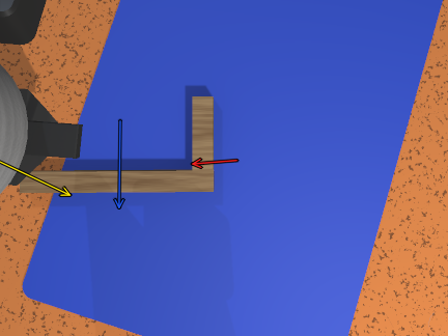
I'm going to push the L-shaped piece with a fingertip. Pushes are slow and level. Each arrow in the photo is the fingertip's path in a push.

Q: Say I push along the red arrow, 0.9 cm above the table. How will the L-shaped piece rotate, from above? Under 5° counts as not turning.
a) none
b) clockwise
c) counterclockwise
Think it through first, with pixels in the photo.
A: The push goes from (237, 160) to (192, 163).
In the photo, it goes mostly left.
The center of mass is at (142, 167).
The push's line passes through the center of mass.
Pushing left, through the center of mass, slides it with almost no turn.
Answer: a
